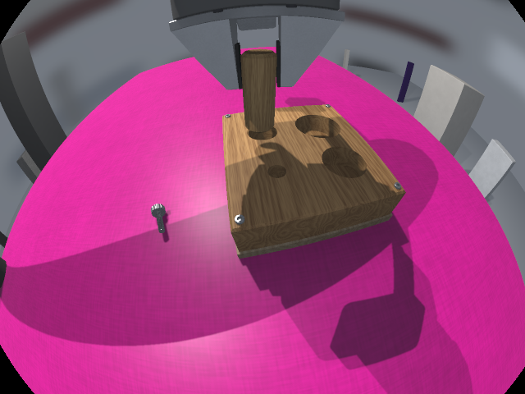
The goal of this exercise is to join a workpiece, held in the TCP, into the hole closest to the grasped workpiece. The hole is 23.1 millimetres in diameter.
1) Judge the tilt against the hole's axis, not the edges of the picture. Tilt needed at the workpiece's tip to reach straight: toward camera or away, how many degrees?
Toward, 4°
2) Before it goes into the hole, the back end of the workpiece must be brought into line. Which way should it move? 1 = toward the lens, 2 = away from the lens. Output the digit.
2
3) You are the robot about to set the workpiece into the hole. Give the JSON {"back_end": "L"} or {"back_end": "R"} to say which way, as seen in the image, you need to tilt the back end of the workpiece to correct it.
{"back_end": "L"}
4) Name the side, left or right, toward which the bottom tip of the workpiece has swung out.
left
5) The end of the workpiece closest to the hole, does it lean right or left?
It leans left.
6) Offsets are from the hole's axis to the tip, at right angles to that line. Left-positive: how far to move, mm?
-2.0 mm
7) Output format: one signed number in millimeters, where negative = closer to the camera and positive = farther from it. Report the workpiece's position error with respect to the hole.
-14.7
